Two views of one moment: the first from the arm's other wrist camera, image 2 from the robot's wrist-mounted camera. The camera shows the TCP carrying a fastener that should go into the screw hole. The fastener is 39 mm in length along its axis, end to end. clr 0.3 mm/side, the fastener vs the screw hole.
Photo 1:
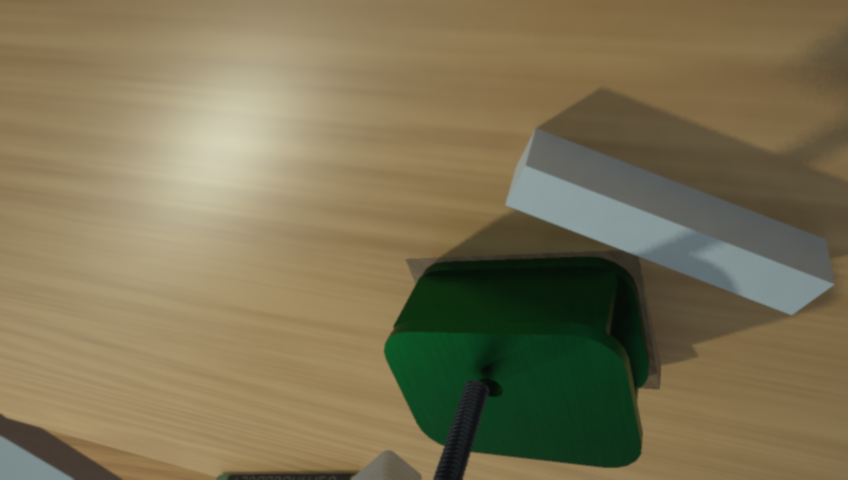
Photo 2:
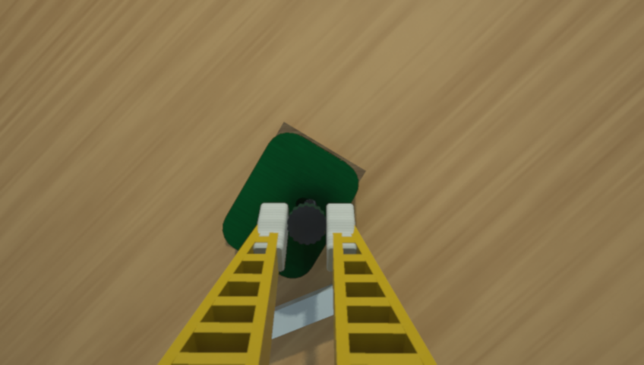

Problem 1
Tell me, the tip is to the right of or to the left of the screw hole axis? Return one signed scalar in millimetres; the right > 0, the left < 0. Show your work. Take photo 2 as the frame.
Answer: Tip at (310, 205), screw hole at (302, 204)
Gap along the axis ≈ 2.6 mm
Pushed straight in, it lands at (310, 204)
Its miss has a component of 7.3 px to the right
Scale that way ≈ 2.24 px/mm
Offset = 7.3 / 2.24 = 3.3 mm
Final answer: 3.3
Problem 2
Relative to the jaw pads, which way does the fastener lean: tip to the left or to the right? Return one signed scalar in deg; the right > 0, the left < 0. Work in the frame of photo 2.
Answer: 0
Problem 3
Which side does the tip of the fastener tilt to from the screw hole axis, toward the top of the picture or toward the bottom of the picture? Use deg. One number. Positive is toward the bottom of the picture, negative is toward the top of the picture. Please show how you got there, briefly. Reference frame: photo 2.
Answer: Tip at (310, 205)
30 mm back along its center line: (307, 220)
If it were straight, that would be at (307, 217)
The difference has a component of 3.1 px toward the bottom of the picture
At about 2.64 px/mm, that's 3.1 / 2.64 = 1.2 mm
Its tail end leans asin(1.2 / 30) = 2° that way, so its tip points toward the top of the picture
Final answer: -2
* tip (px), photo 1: (477, 387)
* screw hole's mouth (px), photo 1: (489, 387)
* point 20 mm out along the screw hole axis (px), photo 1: (465, 459)
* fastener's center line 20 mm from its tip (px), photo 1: (454, 460)
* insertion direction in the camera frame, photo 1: [0.34, -0.59, 0.73]
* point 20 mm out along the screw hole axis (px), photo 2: (300, 211)
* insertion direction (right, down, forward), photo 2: [0.00, -0.08, 1.00]
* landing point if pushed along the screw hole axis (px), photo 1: (480, 379)
